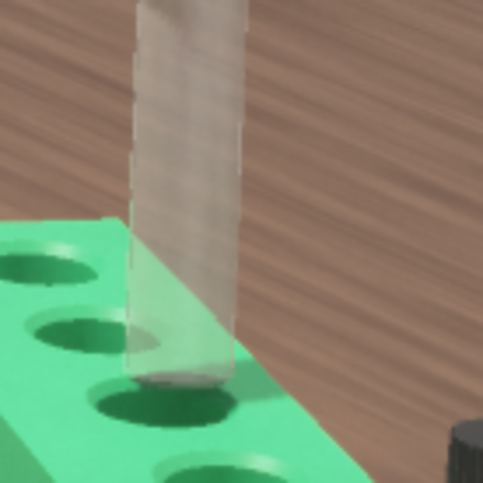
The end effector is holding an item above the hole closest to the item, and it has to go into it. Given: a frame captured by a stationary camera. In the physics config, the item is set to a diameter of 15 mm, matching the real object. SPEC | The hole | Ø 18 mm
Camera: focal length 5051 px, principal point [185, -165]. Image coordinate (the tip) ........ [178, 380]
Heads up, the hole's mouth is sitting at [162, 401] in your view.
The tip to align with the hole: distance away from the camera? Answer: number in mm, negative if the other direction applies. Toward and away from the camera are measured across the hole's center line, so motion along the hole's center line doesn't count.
-5.0
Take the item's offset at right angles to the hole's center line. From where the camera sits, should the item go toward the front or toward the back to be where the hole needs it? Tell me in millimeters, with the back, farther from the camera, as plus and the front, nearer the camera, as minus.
-5.0 mm
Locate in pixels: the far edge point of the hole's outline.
[163, 379]
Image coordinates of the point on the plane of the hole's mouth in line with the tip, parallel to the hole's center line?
[177, 390]
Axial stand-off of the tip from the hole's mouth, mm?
1.3 mm
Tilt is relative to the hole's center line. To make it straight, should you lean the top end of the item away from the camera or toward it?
toward
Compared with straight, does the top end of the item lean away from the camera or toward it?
away
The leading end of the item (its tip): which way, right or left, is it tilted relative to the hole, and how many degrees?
Right, 2°
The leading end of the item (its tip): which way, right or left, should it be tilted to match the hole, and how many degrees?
Left, 2°
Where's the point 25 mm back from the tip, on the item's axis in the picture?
[185, 200]
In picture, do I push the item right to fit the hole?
No
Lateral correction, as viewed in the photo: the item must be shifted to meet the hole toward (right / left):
Left
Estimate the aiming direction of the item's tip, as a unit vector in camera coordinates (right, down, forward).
[-0.04, 1.00, 0.06]
